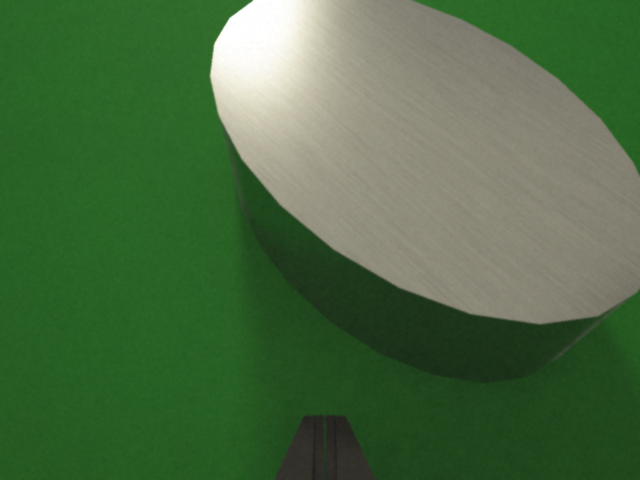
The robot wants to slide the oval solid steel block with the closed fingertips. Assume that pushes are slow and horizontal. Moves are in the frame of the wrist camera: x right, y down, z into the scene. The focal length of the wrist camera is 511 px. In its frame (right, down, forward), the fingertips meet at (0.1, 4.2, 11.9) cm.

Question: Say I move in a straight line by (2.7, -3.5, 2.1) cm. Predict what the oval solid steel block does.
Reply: It slides, and turns counterclockwise by about 15° (seen from above).

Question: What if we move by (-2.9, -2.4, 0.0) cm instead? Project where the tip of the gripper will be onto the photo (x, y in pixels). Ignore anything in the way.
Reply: (201, 319)
